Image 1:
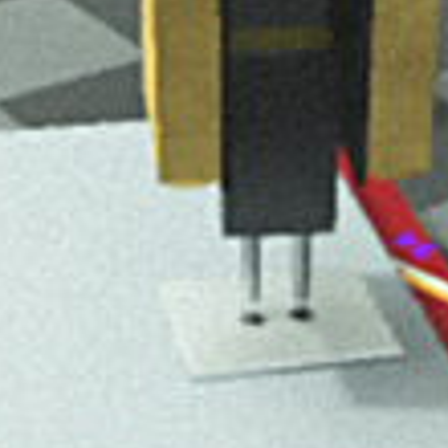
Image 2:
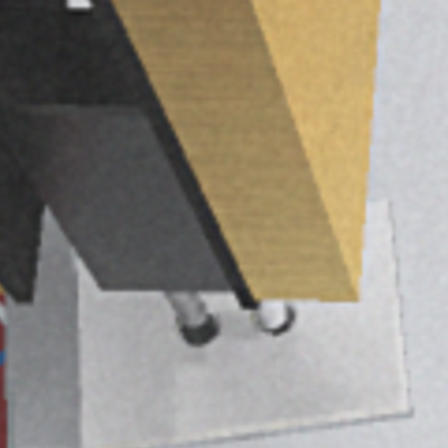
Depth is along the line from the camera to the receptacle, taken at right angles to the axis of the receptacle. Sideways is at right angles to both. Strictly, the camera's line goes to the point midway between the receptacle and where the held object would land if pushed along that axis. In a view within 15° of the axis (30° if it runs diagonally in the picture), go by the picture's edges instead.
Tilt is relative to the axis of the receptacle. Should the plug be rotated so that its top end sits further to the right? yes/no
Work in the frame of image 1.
yes
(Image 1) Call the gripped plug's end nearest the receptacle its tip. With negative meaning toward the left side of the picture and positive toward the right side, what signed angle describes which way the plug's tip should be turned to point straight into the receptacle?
-3°
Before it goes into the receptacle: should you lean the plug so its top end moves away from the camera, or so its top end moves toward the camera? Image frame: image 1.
toward
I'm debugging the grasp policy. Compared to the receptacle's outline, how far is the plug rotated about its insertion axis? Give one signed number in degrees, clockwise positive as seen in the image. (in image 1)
9°
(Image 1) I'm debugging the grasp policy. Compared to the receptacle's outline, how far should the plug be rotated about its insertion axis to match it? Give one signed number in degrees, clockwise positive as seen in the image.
-9°
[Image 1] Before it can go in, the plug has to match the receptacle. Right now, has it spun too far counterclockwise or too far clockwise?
clockwise
